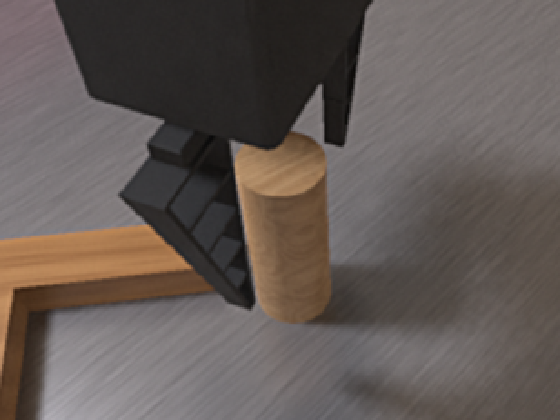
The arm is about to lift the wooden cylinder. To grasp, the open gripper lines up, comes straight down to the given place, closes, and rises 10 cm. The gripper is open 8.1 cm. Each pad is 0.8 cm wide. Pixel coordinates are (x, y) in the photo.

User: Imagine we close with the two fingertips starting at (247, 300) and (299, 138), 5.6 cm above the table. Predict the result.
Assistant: It's held firmly, and lifts cleanly.
